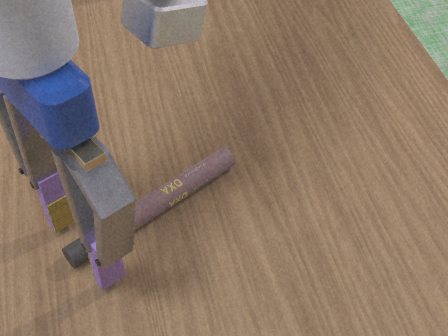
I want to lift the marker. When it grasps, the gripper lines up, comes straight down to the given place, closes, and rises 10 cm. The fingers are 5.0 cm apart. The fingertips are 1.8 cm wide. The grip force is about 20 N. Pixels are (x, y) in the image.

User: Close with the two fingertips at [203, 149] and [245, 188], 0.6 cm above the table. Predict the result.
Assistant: It's held firmly, and lifts cleanly.
